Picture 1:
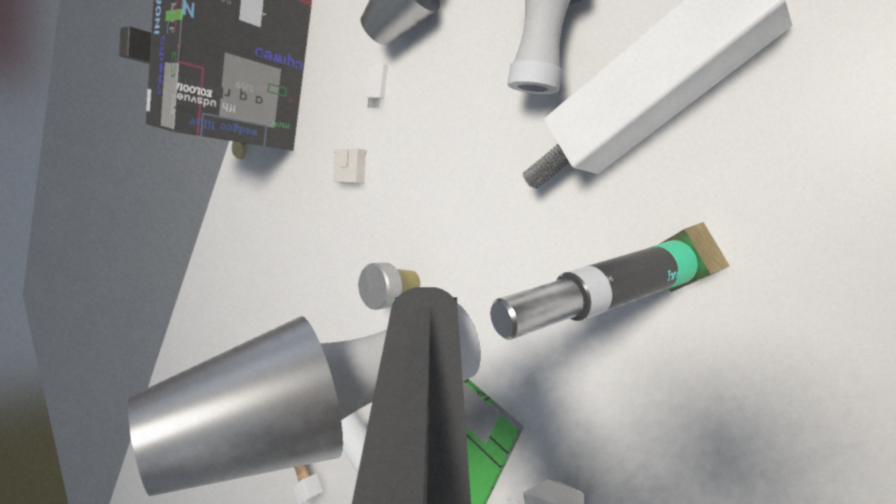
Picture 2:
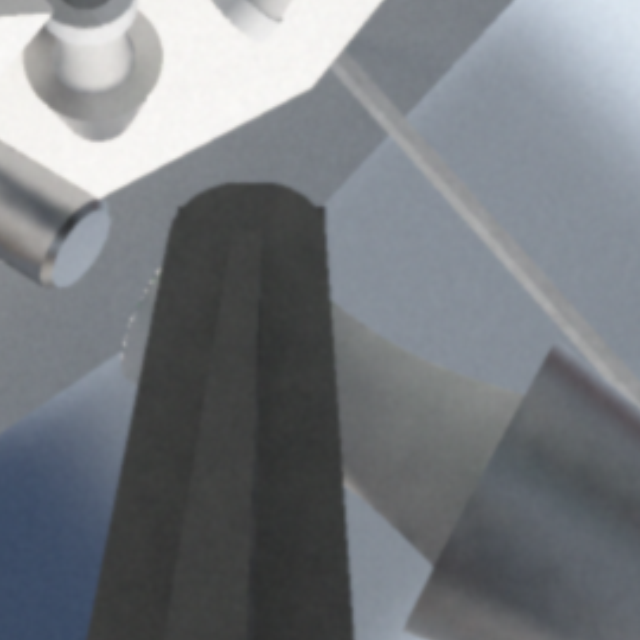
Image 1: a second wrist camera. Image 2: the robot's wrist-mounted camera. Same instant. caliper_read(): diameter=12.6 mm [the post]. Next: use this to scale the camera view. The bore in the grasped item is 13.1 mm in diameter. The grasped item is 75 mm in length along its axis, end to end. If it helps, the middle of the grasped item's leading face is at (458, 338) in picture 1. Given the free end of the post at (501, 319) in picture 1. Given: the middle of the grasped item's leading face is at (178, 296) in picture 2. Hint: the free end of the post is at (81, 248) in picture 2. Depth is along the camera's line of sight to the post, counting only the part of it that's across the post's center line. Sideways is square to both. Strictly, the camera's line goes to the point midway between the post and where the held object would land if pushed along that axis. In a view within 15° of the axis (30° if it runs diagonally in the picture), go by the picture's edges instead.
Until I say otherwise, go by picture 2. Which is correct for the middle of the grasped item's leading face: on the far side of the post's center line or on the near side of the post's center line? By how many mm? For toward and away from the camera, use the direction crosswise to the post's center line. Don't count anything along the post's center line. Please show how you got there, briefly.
Picture 2: leading end at (178, 296), post at (81, 248)
Picture 1: leading end at (458, 338), post at (501, 319)
Let g be the gap along the axis, d the offset away from picture 2's camera, and s the offset downward in picture 2
s ≈ -1.1 mm
In picture 2 it looks 12.4 mm out along the axis: 0.91 g + 0.4 d = 12.4
In picture 1 it looks 1.1 mm across the axis (down is positive): -0.95 d + 0.32 s = 1.1
Solving: g = 14.3 mm, d = -1.5 mm
=> 1.5 mm to the near side
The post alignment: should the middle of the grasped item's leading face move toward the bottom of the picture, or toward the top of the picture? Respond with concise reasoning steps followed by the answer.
Leading end at (178, 296), post at (81, 248)
Gap along the axis ≈ 14.3 mm
Pushed straight on, it lands at (82, 237)
Its miss has a component of 9.7 px toward the top of the picture
Scale that way ≈ 8.46 px/mm
Offset = 9.7 / 8.46 = 1.1 mm
=> Down
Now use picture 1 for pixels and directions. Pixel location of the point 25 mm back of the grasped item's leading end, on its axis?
(375, 366)
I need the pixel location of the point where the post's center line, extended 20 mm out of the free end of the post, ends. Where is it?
(442, 339)
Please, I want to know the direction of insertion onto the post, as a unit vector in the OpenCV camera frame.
[0.85, -0.19, 0.50]
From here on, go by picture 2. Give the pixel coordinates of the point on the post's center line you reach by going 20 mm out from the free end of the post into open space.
(217, 331)
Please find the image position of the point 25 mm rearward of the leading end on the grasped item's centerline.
(363, 408)
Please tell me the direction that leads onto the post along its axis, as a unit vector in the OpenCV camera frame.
[-0.85, -0.44, 0.30]
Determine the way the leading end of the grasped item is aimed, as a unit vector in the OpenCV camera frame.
[-0.85, -0.44, 0.30]
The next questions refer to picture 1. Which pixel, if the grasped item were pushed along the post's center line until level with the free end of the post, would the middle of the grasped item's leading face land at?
(499, 324)
